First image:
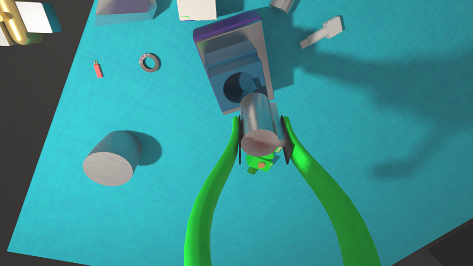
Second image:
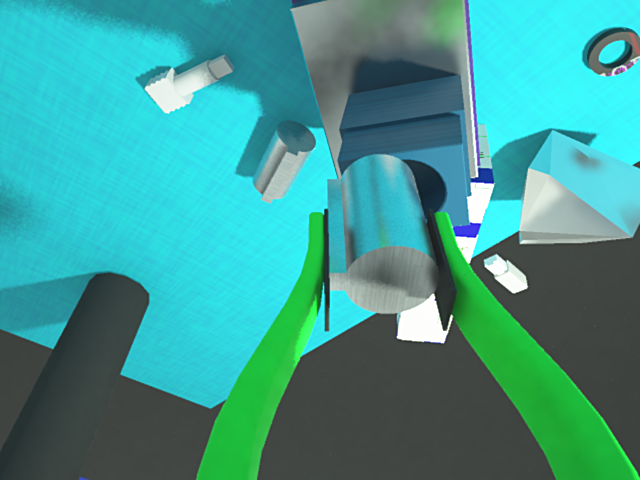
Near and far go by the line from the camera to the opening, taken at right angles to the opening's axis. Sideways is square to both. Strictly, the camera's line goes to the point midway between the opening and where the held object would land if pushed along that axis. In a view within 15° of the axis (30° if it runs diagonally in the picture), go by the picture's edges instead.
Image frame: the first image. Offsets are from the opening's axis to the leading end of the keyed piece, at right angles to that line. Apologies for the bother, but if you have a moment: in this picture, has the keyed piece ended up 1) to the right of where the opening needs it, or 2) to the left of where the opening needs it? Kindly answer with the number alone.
1

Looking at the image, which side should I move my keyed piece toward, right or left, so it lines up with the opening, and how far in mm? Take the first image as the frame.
Left, 6 mm

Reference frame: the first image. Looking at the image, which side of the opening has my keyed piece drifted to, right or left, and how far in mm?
Right, 6 mm

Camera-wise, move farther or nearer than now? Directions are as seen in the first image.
Nearer

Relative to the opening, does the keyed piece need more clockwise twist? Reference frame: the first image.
No.

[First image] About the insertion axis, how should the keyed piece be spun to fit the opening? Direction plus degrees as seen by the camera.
CCW 14.8°

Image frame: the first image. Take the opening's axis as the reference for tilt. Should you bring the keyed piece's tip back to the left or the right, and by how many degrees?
The left, 9.3°

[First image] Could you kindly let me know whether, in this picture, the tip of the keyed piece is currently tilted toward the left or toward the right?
The tip is tilted toward the right.
